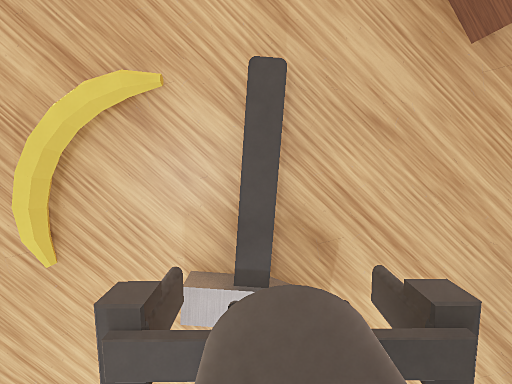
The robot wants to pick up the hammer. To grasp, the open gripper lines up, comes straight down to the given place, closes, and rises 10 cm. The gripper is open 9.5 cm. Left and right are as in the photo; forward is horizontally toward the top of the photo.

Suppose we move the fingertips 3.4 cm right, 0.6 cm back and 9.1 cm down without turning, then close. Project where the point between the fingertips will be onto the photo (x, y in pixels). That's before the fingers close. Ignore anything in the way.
[310, 242]

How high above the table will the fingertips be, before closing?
0.7 cm

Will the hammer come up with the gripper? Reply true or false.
false
